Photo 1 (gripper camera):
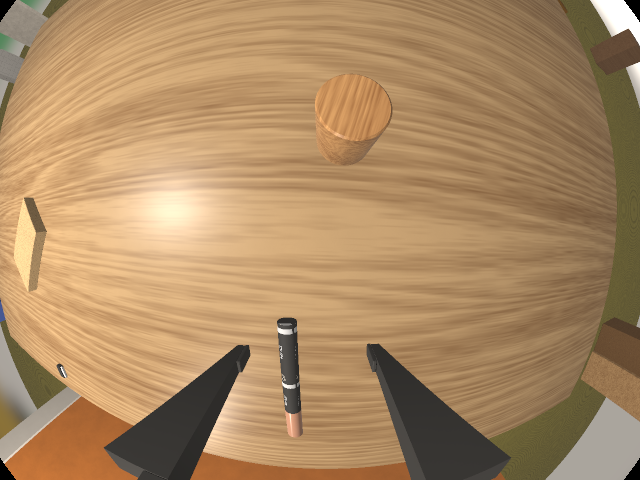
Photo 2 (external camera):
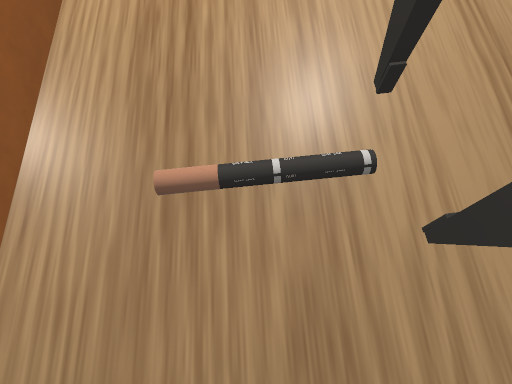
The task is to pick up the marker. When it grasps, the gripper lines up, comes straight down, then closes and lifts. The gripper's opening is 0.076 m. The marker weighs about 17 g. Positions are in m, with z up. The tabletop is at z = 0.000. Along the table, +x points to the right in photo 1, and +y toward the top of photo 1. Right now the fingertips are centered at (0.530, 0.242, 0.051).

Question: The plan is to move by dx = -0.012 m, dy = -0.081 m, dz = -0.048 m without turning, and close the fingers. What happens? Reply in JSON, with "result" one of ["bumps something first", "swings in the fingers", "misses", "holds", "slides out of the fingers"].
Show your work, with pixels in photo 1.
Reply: Open fingertips: (260, 391) and (338, 392)
Their height above the table: 0.003 m
Way in: clear.
The fingers overlap it by 0.013 m from their tips.
Width at the pads: 0.016 m
Once gripped, the pads press on it head-on.
Weight: about 17 g
Center of mass: (291, 387), 0.012 m horizontally from the middle of where it's gripped
The pads can hold that.
Answer: {"result": "holds"}
